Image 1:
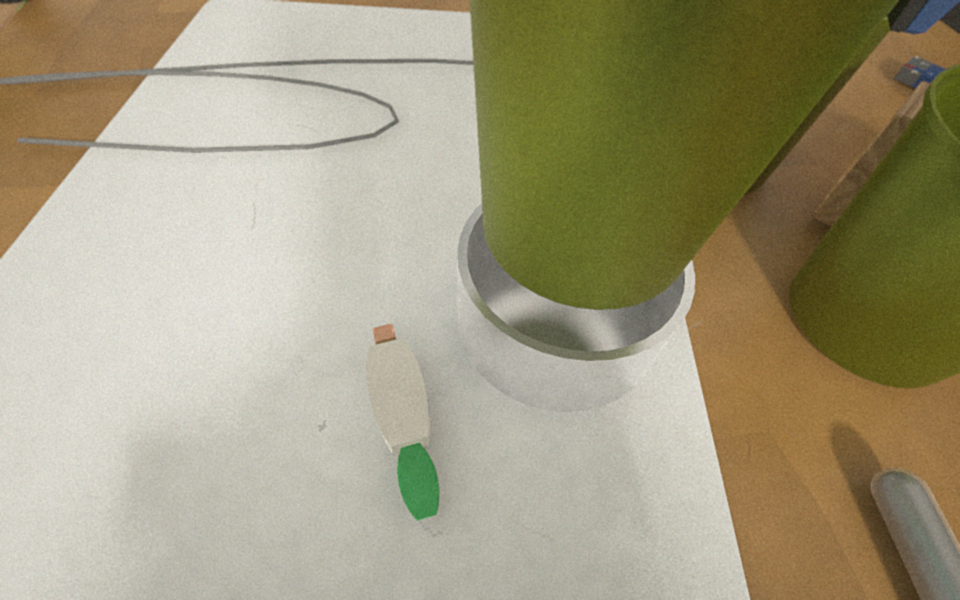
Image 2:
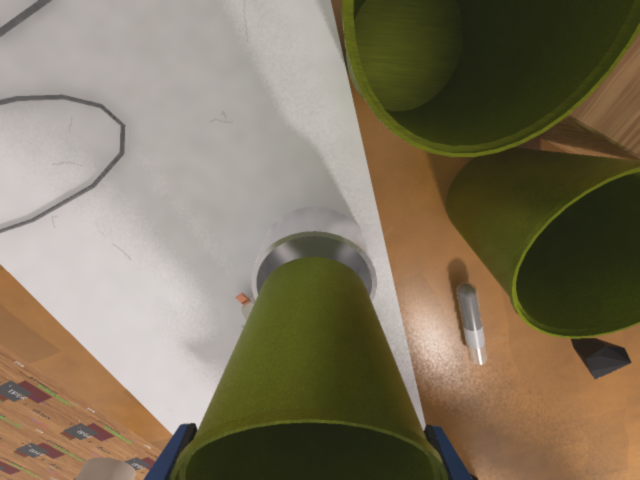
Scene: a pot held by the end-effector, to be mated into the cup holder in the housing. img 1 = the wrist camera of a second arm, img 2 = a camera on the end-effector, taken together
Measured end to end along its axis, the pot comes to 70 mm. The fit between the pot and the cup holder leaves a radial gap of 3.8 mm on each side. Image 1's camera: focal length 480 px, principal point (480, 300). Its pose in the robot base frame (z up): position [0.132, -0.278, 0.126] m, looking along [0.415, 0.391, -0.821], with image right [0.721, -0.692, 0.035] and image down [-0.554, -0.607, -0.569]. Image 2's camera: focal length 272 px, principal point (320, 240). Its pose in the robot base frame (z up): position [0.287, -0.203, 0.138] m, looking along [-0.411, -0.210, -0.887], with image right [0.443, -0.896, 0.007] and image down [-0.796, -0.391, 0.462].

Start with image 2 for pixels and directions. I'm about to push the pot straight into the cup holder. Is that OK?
Yes. It's lined up and straight, so push it straight in.
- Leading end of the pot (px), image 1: (584, 225)
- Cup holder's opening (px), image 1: (575, 255)
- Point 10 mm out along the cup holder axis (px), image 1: (583, 230)
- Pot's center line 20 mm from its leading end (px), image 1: (604, 160)
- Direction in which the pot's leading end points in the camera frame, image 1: [-0.04, 0.57, 0.82]
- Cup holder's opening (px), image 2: (314, 287)
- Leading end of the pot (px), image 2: (313, 303)
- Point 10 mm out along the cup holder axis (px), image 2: (314, 300)
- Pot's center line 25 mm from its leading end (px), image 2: (313, 346)
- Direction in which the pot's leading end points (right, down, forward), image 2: [-0.01, -0.46, 0.89]
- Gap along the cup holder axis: 11.7 mm
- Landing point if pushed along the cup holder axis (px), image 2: (314, 287)
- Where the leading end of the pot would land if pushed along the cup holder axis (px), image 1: (575, 255)

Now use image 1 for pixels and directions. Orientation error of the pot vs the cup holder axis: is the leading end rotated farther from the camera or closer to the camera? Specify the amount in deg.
0°

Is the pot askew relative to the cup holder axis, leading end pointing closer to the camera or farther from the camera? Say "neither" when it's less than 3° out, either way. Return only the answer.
neither

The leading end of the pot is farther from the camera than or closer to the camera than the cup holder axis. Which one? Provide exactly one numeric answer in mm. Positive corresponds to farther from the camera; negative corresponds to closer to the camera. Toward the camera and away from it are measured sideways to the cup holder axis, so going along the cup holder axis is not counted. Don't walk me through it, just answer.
0.0
